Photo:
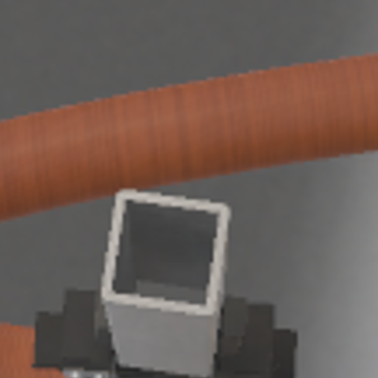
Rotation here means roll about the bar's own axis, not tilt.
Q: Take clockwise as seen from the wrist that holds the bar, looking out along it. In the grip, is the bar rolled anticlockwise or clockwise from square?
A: Anticlockwise
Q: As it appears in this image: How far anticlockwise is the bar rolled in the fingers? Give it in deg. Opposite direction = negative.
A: -5
